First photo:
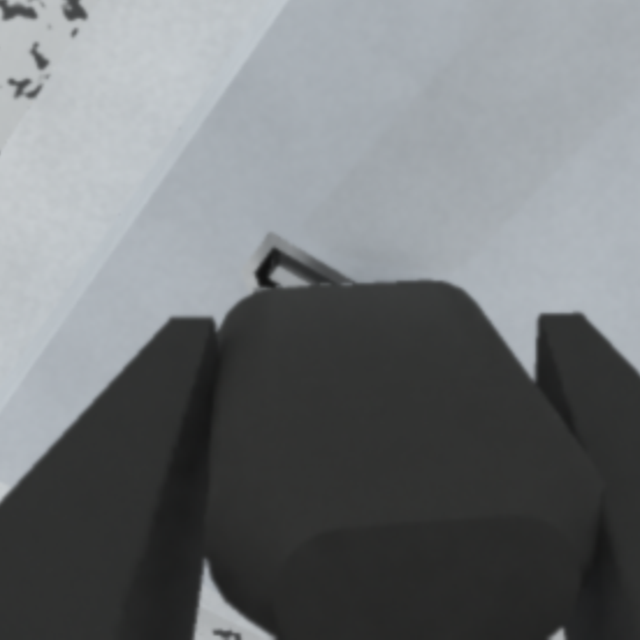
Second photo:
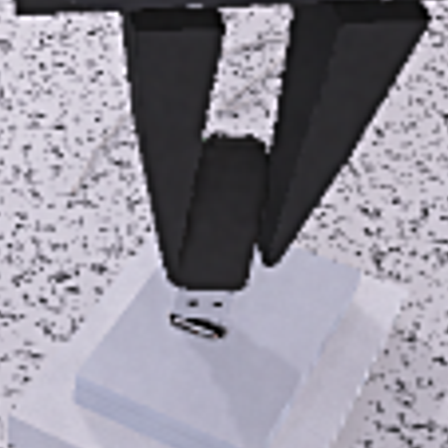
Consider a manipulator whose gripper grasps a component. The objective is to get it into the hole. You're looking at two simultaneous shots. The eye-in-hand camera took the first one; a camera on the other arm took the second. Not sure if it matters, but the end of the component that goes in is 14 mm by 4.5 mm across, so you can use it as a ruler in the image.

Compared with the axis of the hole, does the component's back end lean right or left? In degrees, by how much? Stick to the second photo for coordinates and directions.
1° right
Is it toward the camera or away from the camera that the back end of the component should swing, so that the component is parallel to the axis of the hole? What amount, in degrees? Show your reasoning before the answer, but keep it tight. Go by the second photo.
Tip at (199, 314)
30 mm back along its center line: (222, 204)
If it were straight, that would be at (217, 223)
The difference has a component of 23.9 px away from the camera
At about 2.73 px/mm, that's 23.9 / 2.73 = 8.8 mm
Its back end leans asin(8.8 / 30) = 17° that way, so its tip points toward the camera
=> 17° toward
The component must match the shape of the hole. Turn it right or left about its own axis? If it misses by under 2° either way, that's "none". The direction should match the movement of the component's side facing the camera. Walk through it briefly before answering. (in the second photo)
Across its tip, its midline runs from (172, 313) to (227, 315)
Matched to the hole, that would run from (173, 305) to (226, 323)
So it's rolled about 35° right
=> Left
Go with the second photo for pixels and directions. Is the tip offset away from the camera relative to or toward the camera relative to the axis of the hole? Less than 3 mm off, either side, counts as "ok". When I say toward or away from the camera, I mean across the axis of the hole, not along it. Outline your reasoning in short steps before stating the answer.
The second photo: tip at (199, 314), hole at (195, 325)
The first photo: tip at (342, 310), hole at (330, 310)
Let g be the gap along the axis, d the offset away from the second photo's camera, and s the offset to the right in the second photo
s ≈ 0.5 mm
In the second photo it looks 2.8 mm out along the axis: 0.71 g + 0.71 d = 2.8
In the first photo it looks -0.1 mm out along the axis: 0.52 g - 0.82 d + 0.22 s = -0.1
Solving: g = 2.3 mm, d = 1.7 mm
=> ok
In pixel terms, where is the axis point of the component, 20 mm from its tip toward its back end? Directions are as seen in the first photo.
(368, 393)
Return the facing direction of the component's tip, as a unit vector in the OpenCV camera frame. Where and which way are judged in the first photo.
[-0.12, -0.09, 0.99]
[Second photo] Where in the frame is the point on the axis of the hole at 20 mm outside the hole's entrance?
(207, 266)
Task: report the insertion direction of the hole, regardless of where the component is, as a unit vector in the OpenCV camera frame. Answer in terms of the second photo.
[0.01, 0.70, 0.71]
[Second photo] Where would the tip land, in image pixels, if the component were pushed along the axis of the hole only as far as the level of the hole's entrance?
(198, 321)
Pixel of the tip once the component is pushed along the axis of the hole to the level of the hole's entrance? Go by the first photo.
(342, 295)
